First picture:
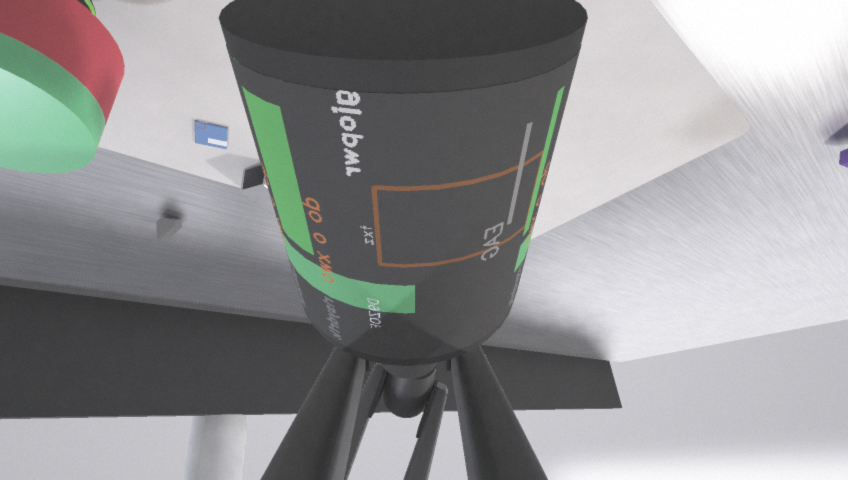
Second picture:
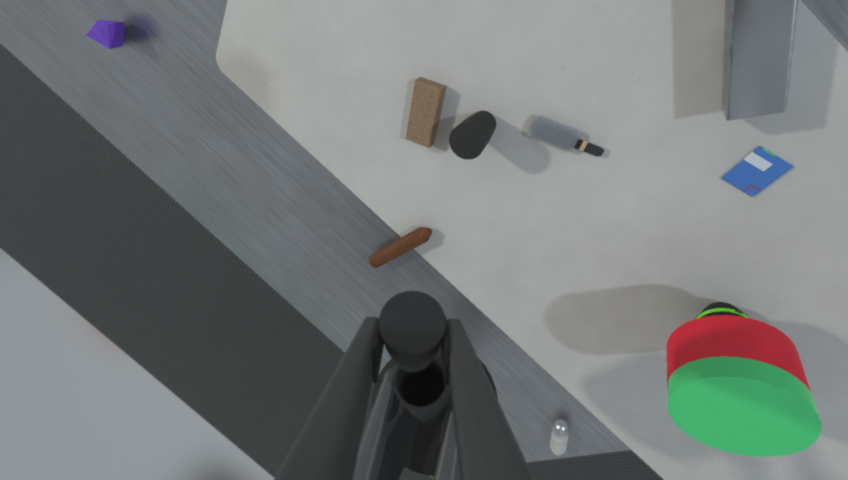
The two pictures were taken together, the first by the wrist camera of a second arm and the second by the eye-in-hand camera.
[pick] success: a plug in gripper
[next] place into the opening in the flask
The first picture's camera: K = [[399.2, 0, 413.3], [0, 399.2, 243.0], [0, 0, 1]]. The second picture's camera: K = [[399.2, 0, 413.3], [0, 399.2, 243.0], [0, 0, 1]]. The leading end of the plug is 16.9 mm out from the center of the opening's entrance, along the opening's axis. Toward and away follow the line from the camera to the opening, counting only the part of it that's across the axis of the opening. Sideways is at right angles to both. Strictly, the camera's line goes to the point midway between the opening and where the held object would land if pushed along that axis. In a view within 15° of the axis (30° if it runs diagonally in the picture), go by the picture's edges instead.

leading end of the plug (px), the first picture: (416, 360)
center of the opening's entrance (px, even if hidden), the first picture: (409, 350)
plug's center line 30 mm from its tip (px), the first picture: (405, 394)
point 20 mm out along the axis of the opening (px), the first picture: (409, 378)
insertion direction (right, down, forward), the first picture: [0.00, -0.74, -0.67]
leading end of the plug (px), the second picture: (412, 350)
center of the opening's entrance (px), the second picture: (420, 379)
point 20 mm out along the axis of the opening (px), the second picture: (412, 366)
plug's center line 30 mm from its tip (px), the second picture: (412, 322)
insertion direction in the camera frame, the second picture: [0.16, 0.54, 0.83]
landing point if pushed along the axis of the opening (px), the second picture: (419, 363)
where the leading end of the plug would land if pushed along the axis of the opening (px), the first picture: (416, 335)

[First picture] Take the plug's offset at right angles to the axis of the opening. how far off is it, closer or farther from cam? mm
farther, 6.2 mm

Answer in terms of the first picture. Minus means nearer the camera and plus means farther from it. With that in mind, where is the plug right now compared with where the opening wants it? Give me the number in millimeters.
+6.2 mm

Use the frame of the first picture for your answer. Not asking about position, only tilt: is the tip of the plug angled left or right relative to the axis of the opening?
right

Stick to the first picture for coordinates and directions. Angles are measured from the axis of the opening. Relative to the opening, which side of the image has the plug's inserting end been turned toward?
Right

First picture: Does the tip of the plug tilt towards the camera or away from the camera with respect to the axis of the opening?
towards

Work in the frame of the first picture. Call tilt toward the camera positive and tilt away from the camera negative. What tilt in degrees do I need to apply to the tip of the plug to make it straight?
-1.7°
